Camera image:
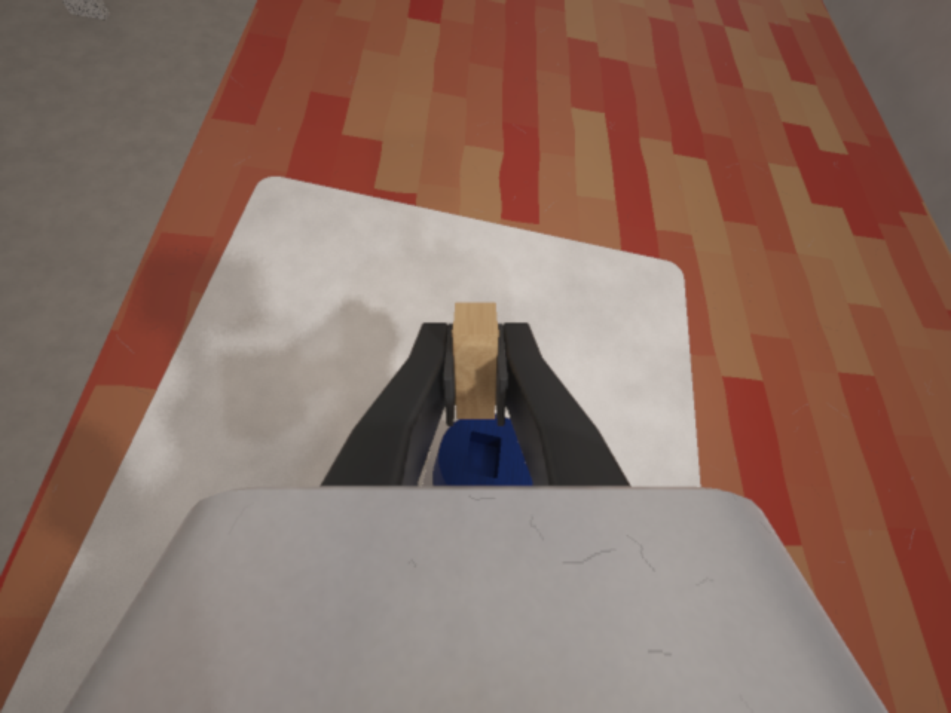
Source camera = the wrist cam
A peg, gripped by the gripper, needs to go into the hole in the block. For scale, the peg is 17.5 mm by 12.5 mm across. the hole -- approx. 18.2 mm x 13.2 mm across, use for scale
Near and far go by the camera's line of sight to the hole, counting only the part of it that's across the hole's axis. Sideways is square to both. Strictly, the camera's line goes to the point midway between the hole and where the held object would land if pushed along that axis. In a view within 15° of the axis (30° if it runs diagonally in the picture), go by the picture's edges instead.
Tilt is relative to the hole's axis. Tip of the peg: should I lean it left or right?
Left.
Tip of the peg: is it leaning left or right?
Right.
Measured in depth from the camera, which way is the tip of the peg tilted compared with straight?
Toward the camera
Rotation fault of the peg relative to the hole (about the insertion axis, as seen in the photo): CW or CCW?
CCW
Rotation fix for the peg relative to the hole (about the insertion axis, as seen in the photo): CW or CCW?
CW
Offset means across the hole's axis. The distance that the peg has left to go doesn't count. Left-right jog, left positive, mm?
-10 mm
